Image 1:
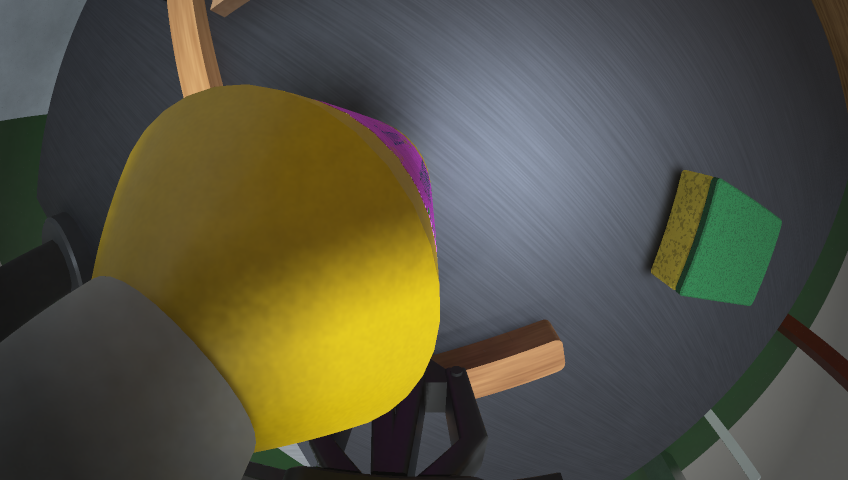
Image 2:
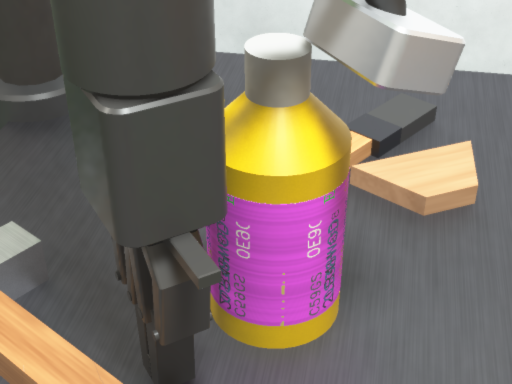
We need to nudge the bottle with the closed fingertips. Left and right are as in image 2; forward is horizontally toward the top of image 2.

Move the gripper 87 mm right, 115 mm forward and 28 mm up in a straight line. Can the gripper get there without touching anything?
No.
